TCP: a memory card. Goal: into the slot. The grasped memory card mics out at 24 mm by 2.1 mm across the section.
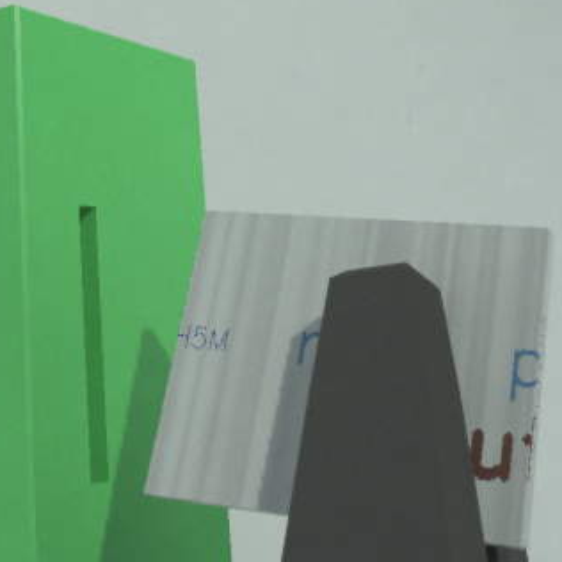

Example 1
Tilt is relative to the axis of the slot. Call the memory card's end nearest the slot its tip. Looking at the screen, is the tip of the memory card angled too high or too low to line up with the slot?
Too high
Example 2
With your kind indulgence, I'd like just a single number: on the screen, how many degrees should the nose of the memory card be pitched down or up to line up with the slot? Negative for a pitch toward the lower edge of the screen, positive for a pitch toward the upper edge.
-11°
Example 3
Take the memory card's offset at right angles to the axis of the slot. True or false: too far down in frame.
True
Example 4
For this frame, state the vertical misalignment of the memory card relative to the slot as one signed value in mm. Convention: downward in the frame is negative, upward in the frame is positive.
-2 mm
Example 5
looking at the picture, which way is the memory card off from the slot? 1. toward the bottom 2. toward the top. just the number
1
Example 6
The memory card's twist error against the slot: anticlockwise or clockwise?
The twist error is clockwise.
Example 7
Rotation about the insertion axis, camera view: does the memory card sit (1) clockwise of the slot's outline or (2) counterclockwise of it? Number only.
1
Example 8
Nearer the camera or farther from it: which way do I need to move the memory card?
Farther from it.
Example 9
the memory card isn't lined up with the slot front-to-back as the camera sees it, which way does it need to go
back, away from the camera
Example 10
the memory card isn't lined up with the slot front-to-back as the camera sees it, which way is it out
forward, toward the camera
